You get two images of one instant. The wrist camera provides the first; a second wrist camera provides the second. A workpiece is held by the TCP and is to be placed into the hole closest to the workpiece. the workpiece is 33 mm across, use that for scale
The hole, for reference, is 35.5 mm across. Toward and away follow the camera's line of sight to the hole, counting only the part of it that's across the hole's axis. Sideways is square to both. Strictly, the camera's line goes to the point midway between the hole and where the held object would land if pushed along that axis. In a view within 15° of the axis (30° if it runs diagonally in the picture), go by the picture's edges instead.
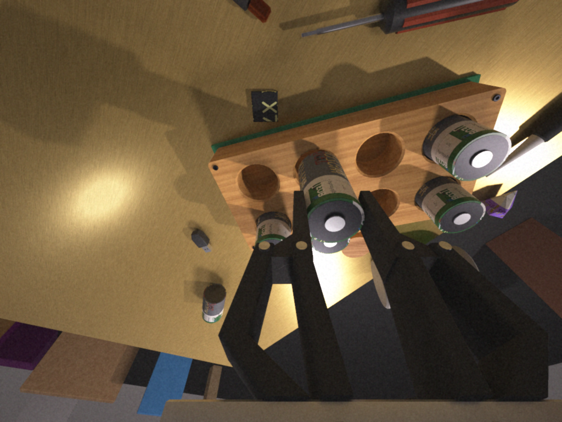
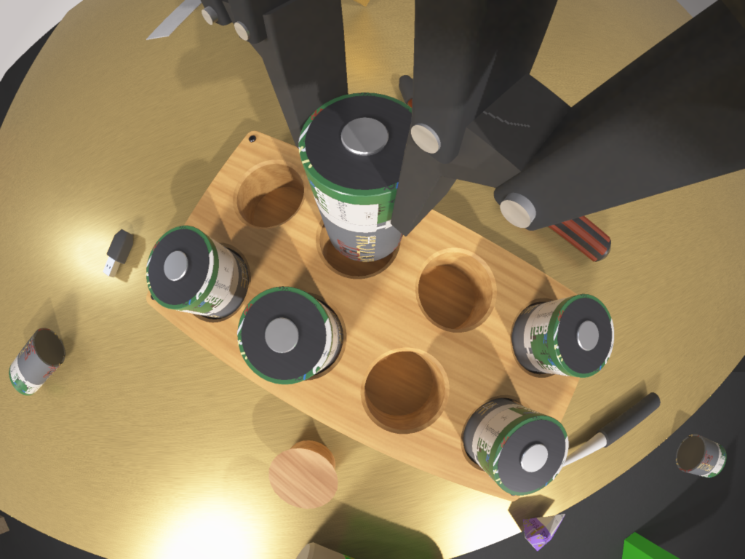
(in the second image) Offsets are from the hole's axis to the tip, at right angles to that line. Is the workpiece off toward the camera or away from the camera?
away from the camera
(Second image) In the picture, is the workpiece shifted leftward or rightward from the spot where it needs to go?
It's shifted rightward.
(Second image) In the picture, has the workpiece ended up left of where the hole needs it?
No
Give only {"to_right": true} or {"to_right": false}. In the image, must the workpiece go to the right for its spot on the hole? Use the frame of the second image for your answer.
{"to_right": false}
